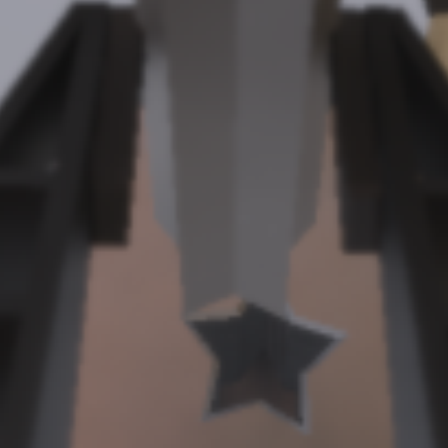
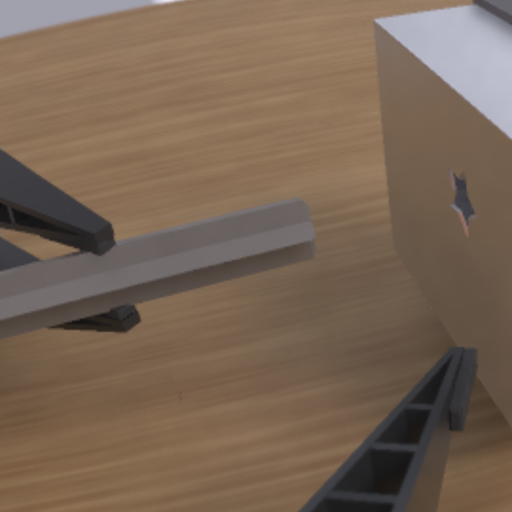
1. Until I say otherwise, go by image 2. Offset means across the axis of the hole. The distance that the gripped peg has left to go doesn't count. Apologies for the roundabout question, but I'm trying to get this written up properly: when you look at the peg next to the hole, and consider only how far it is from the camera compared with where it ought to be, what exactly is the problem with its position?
It's too close to the camera
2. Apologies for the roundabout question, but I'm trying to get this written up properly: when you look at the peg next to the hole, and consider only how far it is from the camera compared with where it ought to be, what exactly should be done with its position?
Move it farther from the camera
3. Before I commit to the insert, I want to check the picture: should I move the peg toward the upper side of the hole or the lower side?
Move it toward the lower side in the picture.
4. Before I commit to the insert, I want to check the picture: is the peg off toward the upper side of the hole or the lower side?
It's off toward the upper side in the picture.
